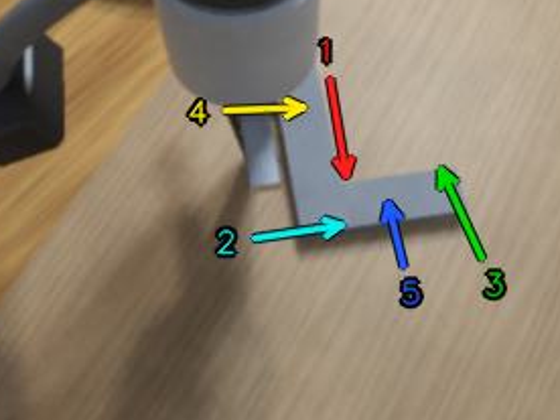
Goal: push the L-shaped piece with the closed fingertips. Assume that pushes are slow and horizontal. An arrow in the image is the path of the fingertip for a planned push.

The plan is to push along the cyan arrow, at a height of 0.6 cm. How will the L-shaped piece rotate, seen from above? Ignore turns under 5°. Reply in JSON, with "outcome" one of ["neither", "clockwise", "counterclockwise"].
{"outcome": "counterclockwise"}
